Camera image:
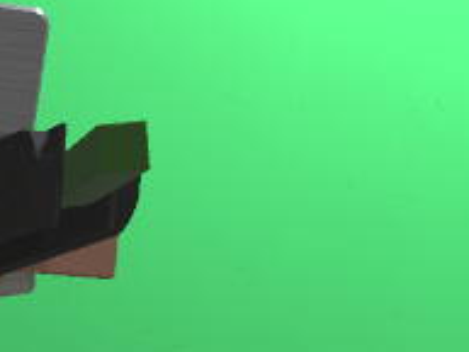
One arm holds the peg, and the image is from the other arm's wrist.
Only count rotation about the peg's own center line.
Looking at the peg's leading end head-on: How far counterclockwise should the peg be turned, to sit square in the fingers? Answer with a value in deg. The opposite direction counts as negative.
-9

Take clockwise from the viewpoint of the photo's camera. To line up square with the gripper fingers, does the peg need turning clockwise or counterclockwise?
Clockwise

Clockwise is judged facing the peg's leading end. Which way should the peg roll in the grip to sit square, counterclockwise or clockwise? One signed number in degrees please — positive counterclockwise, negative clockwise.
-9

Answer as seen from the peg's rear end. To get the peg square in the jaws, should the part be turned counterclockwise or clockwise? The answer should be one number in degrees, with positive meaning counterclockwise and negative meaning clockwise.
9
